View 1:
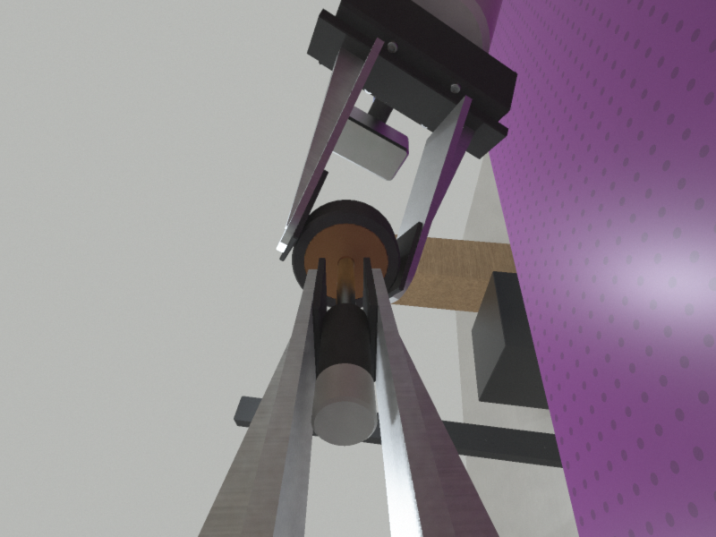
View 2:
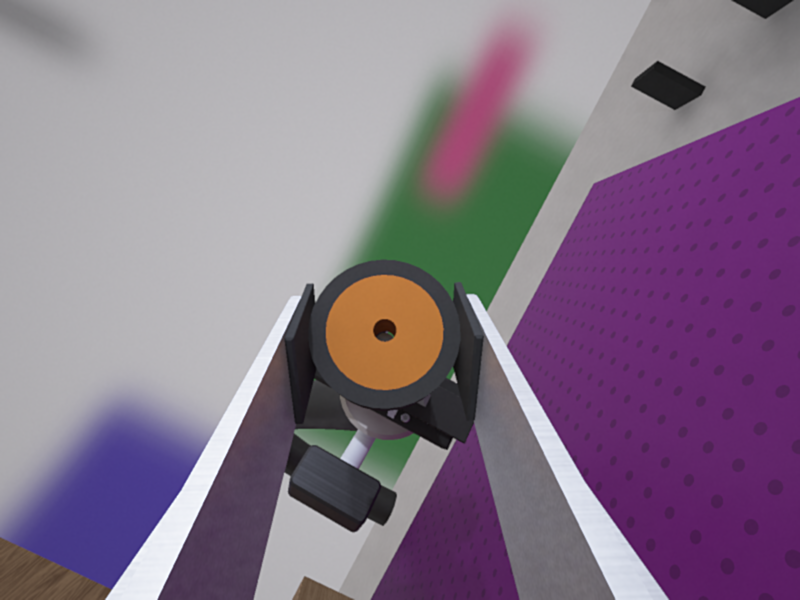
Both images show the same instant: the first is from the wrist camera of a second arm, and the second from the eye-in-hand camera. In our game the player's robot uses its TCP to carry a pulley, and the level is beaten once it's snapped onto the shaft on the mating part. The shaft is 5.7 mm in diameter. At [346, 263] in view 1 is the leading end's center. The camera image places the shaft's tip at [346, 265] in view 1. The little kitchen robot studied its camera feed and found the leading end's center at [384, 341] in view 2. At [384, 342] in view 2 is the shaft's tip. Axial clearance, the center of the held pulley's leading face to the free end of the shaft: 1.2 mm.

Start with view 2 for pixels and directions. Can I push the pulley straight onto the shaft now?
Yes. It's lined up and straight, so guide it straight on.
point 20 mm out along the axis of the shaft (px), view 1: [346, 244]
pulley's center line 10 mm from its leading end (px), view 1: [346, 252]
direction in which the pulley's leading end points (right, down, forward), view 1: [0.02, 0.42, -0.91]
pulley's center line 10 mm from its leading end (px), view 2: [384, 334]
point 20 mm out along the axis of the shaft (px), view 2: [384, 326]
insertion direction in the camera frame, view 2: [-0.03, 0.29, 0.96]
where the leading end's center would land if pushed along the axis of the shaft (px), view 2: [384, 342]
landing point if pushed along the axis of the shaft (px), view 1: [346, 265]
